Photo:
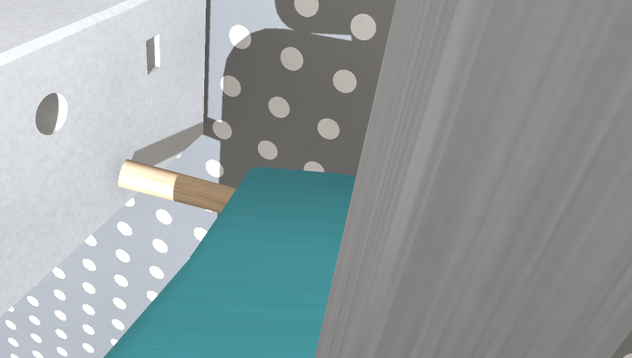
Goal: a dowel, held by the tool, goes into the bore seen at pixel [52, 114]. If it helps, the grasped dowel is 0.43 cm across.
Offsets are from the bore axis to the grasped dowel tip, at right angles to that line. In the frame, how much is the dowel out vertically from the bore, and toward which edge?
4 mm, toward the bottom edge

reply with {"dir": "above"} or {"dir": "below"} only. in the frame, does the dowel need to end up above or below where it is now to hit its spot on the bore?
{"dir": "above"}

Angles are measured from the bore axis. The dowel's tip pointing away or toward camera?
toward

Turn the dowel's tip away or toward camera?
away

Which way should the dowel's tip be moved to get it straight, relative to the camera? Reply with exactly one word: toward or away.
away

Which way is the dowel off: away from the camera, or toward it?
away
